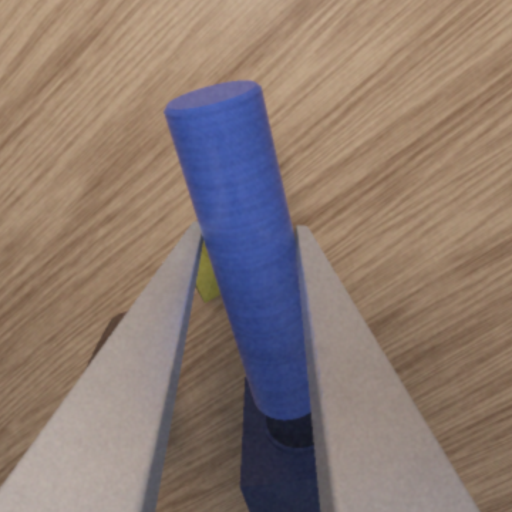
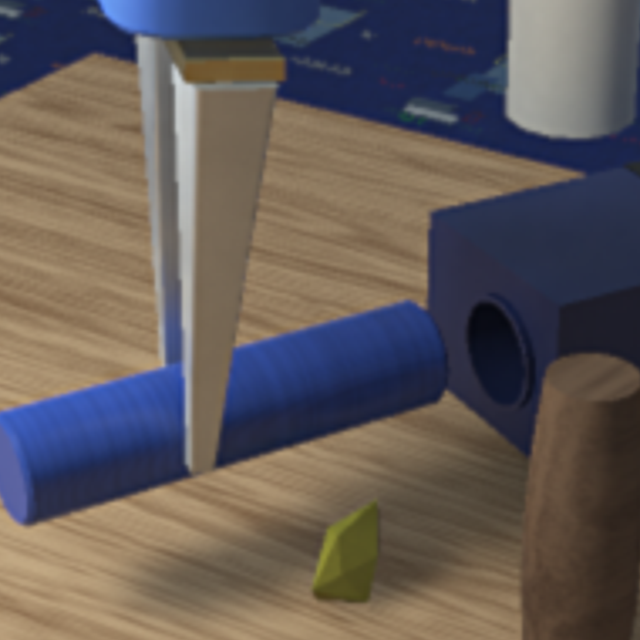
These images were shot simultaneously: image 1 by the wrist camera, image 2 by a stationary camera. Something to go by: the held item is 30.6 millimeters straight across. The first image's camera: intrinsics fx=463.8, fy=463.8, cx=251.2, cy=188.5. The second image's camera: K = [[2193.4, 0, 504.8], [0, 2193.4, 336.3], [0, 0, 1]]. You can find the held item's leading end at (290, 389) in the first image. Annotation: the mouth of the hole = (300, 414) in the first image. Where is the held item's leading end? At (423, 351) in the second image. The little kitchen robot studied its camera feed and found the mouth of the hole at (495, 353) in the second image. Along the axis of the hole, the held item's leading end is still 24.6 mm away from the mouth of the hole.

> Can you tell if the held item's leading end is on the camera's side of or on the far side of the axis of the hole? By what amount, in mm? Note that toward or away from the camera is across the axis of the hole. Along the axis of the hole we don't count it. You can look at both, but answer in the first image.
7.1 mm to the camera's side

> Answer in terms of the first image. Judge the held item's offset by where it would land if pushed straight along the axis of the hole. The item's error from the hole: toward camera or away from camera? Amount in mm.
Toward camera, 7.1 mm.

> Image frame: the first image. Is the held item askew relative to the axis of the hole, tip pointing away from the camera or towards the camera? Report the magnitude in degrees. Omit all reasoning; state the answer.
1.4° towards
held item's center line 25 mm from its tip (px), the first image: (277, 343)
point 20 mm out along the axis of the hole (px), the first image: (292, 382)
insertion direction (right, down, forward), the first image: [0.22, 0.88, 0.42]
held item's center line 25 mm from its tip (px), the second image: (346, 373)
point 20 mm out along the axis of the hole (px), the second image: (436, 369)
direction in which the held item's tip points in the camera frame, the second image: [0.84, -0.25, 0.48]
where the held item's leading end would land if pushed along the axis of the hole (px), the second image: (497, 332)
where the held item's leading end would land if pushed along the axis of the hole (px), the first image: (300, 429)

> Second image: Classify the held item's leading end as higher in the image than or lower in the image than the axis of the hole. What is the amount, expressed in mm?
5.9 mm higher

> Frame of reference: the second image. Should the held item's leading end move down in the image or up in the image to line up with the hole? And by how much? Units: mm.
5.9 mm down
